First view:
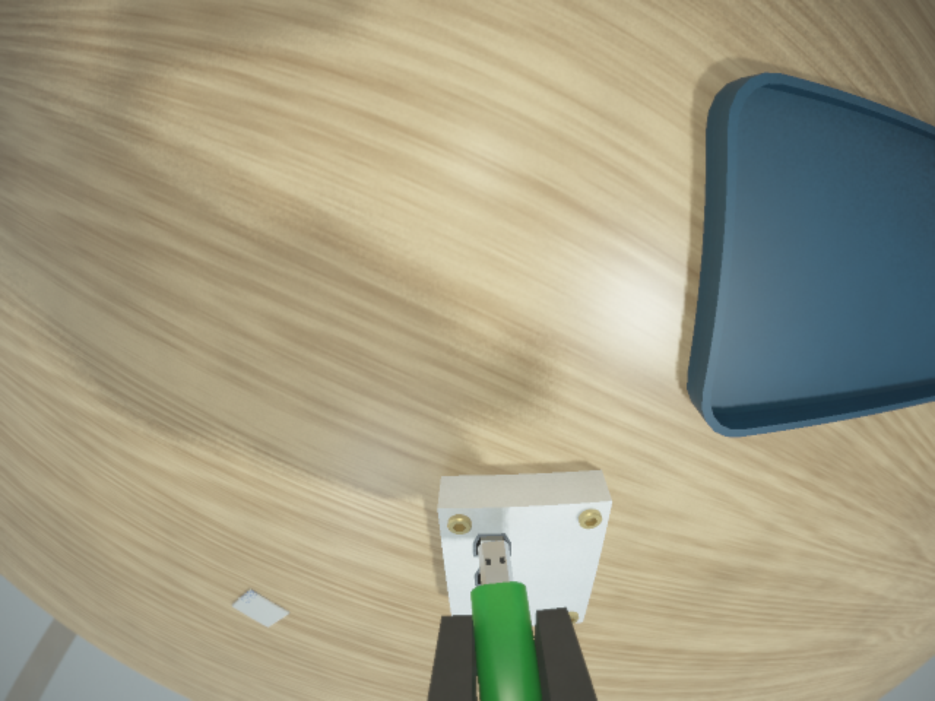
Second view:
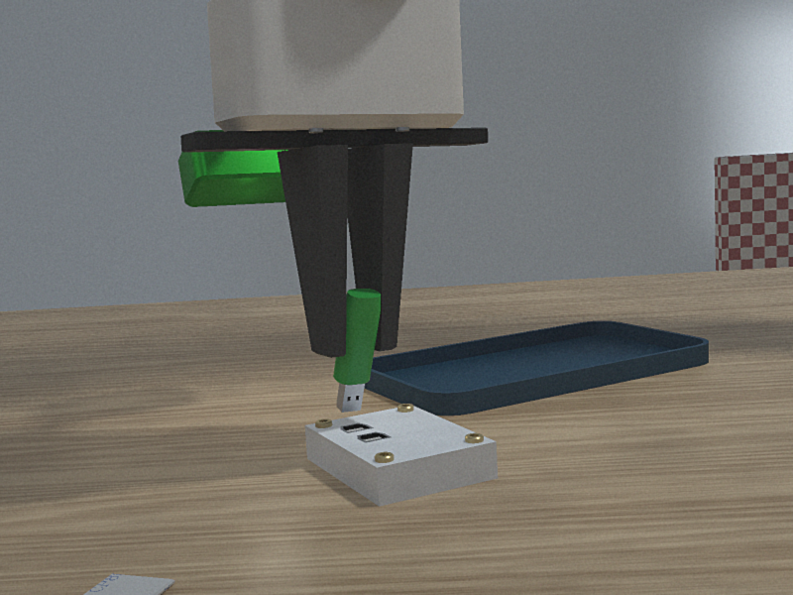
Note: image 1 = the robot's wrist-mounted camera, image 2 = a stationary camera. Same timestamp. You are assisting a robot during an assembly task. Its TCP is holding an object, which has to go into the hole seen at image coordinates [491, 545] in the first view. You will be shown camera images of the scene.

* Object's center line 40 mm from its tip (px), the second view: (361, 309)
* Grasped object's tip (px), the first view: (493, 546)

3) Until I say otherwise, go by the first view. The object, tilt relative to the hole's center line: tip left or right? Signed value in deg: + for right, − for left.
-5

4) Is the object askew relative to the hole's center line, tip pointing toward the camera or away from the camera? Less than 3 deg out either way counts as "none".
Toward

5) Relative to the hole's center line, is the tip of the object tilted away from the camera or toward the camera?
Toward
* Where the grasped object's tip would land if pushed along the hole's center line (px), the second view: (348, 423)
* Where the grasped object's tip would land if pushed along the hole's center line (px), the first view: (492, 529)

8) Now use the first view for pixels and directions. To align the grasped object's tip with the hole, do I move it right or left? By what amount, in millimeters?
Left, 0.3 mm
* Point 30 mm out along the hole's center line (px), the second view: (349, 348)
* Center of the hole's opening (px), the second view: (355, 427)
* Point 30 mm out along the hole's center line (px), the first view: (493, 637)
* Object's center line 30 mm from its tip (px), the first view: (506, 657)
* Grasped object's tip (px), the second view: (346, 407)
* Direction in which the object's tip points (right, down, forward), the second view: [-0.15, 0.92, 0.35]

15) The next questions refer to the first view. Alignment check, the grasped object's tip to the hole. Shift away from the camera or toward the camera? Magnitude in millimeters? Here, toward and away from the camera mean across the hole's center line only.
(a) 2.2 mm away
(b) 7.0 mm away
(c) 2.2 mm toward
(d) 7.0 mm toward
b

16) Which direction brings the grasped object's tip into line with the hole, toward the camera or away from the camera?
Away
